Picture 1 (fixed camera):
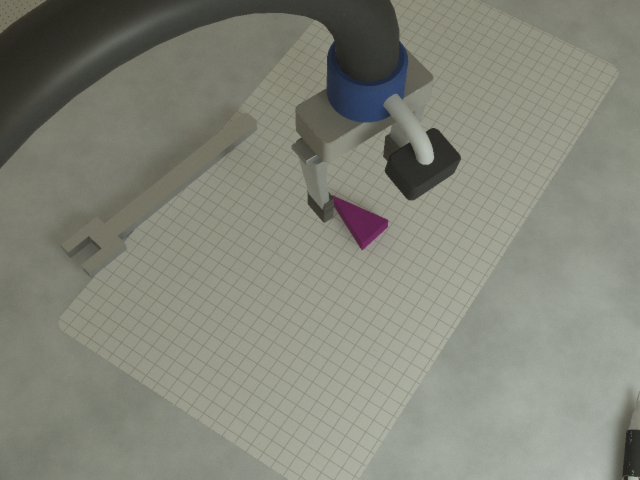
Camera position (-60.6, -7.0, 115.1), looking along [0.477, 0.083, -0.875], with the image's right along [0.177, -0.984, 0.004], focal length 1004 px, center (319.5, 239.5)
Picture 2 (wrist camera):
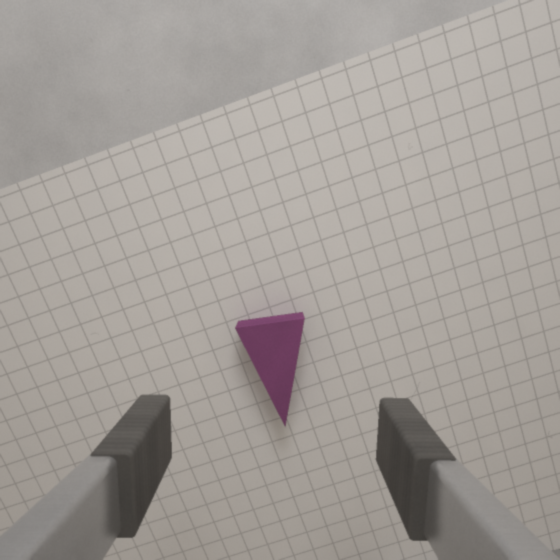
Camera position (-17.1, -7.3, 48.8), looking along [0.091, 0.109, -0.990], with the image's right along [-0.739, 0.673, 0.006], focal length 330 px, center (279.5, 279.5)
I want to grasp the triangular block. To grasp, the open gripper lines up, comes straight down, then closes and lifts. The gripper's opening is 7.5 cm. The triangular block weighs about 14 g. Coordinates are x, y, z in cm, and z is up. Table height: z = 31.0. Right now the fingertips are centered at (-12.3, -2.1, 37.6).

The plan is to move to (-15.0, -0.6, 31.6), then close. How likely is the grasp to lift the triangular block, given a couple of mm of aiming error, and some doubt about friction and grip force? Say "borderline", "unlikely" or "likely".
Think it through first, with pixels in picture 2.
Open fingertips: (263, 349) and (401, 351)
Their height above the table: 0.6 cm
Way in: a finger hits the triangular block at (260, 332).
Answer: unlikely

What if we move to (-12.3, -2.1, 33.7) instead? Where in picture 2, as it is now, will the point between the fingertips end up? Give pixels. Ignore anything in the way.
(275, 381)

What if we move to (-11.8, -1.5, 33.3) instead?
(276, 393)

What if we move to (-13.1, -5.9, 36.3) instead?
(225, 330)

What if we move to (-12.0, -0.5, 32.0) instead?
(292, 392)
